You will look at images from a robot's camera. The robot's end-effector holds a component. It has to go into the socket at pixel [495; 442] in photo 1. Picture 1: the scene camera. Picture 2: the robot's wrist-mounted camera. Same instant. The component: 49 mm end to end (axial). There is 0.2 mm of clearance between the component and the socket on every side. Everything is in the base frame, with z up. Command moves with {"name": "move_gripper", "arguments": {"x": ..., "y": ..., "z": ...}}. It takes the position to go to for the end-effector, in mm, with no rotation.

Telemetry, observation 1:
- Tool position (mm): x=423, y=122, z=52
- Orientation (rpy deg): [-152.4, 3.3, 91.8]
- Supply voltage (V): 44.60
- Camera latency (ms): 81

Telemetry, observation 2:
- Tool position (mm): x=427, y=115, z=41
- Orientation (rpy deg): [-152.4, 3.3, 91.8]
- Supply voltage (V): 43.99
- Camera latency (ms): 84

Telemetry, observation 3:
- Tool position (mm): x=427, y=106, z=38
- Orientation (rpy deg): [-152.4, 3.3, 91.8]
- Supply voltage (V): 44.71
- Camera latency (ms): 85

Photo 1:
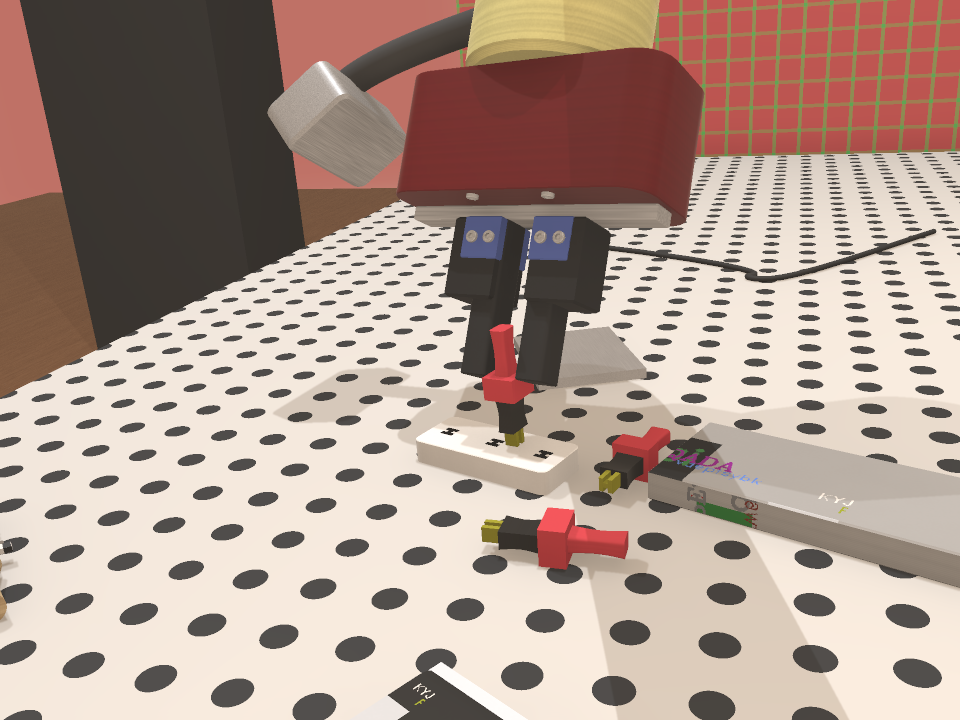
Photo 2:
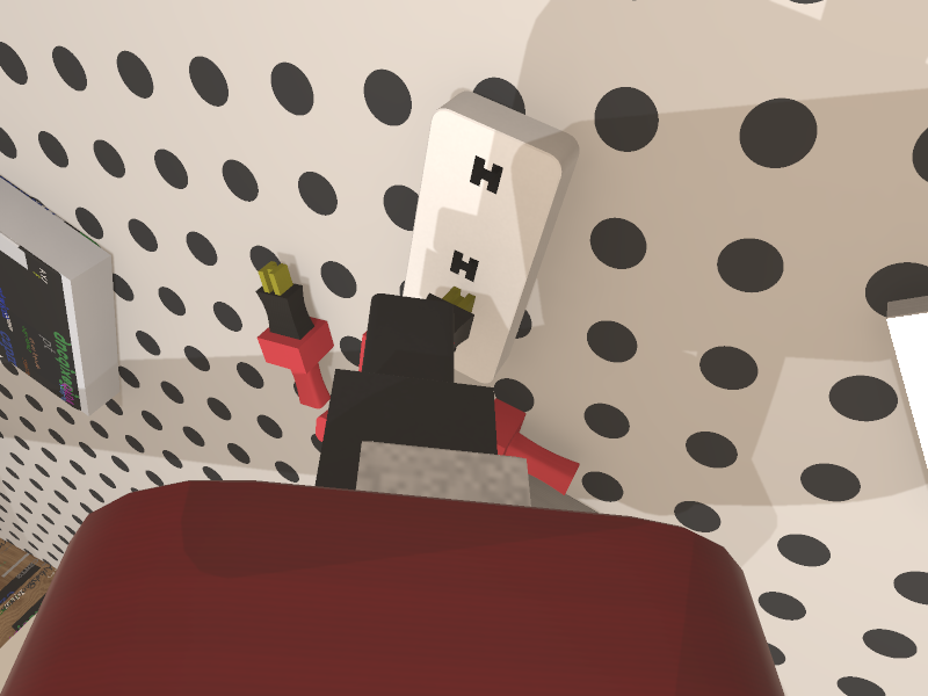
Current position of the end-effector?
x=427, y=106, z=38
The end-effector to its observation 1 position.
{"name": "move_gripper", "arguments": {"x": 423, "y": 122, "z": 52}}
